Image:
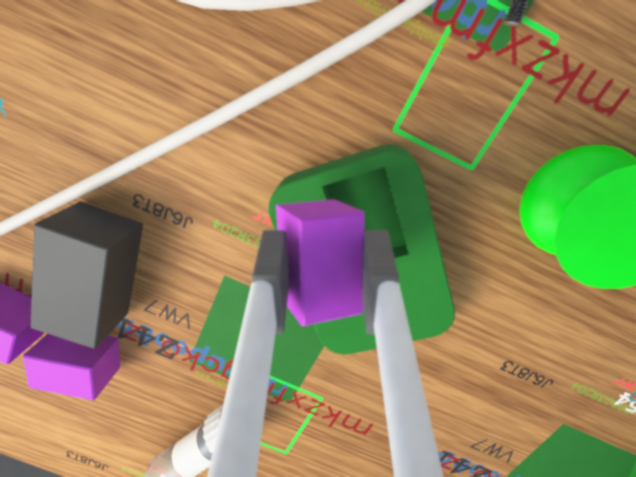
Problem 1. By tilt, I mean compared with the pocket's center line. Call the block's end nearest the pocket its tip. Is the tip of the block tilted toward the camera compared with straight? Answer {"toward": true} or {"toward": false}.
{"toward": false}
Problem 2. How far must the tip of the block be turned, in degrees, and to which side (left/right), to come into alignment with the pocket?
26 degrees, right
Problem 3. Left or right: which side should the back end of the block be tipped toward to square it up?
Left
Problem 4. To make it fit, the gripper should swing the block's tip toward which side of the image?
Right
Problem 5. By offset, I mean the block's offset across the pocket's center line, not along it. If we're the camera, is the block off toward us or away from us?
away from us
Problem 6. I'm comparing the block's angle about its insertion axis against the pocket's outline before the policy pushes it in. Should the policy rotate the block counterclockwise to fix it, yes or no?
Yes.
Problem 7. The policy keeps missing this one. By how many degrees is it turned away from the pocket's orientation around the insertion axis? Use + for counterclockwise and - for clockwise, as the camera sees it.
-19°
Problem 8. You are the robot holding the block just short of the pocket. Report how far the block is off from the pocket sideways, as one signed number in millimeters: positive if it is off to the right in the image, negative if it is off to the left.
-23 mm
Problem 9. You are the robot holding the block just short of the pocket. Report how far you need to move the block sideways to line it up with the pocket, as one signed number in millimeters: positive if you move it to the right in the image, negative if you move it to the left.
+23 mm
